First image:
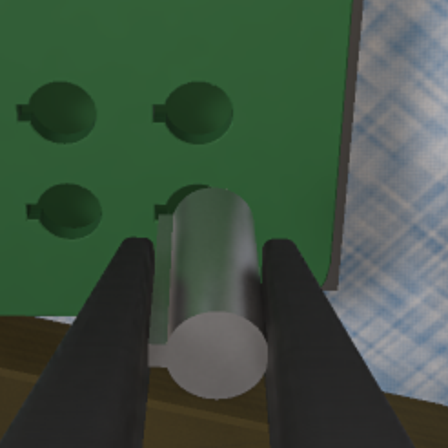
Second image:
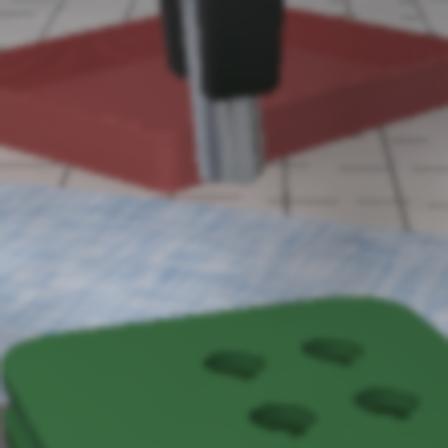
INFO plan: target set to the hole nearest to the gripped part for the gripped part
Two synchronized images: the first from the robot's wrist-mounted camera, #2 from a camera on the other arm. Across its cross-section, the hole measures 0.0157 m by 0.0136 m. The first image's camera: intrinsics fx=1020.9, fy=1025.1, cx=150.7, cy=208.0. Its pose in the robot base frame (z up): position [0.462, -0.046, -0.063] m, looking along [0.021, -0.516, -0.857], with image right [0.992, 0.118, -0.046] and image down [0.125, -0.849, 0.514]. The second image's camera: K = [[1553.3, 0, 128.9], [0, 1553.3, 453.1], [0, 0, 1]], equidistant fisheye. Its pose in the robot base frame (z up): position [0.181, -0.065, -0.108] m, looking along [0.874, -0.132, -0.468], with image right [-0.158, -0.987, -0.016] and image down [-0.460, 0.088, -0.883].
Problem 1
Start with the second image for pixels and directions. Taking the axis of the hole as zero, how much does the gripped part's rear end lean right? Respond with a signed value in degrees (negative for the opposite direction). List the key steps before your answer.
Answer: Tip at (232, 172)
10 mm back along its center line: (227, 125)
If it were straight, that would be at (232, 125)
The difference has a component of 4.8 px left
At about 4.99 px/mm, that's 4.8 / 4.99 = 1.0 mm
Its rear end leans asin(1.0 / 10) = 6° that way, so its tip points right
Answer: -6
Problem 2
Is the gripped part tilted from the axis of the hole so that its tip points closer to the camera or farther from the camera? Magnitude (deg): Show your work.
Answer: If it were straight, the gripped part would be seen about 72° from end-on
It's seen about 71° from end-on
Its rear end leans 72 - 71 = 1° closer to the camera, so its tip points farther from the camera
Answer: farther, 1°
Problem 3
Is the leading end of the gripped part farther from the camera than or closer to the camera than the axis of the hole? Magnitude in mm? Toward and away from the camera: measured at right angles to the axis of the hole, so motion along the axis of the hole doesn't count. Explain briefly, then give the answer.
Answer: The second image: tip at (232, 172), hole at (235, 362)
The first image: tip at (212, 225), hole at (198, 114)
Let g be the gap along the axis, d the offset away from the second image's camera, and s the offset to the right in the second image
s ≈ -1.1 mm
In the second image it looks 38.6 mm out along the axis: 0.91 g + 0.42 d = 38.6
In the first image it looks 2.6 mm across the axis (right is positive): 0.94 d - 0.35 s = 2.6
Solving: g = 41.3 mm, d = 2.4 mm
Answer: farther, 2.4 mm
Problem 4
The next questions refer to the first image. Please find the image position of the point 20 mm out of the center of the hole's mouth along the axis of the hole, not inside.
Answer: (197, 162)
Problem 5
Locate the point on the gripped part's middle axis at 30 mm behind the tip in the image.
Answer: (215, 323)
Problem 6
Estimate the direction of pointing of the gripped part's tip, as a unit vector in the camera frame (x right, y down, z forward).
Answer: [0.04, -0.42, 0.90]
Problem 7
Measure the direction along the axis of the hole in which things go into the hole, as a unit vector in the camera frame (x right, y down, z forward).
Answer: [0.05, -0.51, 0.86]
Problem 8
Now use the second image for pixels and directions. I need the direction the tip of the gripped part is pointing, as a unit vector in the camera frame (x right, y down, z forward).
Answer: [0.11, 0.87, 0.49]
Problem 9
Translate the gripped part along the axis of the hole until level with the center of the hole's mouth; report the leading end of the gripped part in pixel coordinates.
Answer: (230, 357)
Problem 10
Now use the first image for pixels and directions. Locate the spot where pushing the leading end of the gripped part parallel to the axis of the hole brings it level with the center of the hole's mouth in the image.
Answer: (211, 113)
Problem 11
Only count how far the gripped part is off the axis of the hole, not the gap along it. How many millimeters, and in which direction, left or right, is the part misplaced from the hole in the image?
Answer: 2.6 mm, right
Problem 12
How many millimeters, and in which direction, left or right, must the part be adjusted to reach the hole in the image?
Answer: 2.6 mm, left
